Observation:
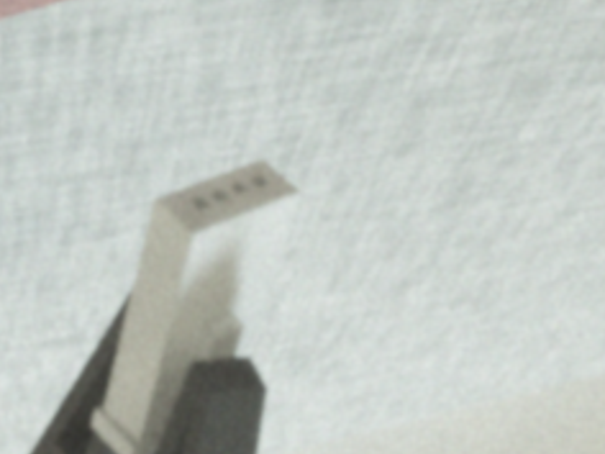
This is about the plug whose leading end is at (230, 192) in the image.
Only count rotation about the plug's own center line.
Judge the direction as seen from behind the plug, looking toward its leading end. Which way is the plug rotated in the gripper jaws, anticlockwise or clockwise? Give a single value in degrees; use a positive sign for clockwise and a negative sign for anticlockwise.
19
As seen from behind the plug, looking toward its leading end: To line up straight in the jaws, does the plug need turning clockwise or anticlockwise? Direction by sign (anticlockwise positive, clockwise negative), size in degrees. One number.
19
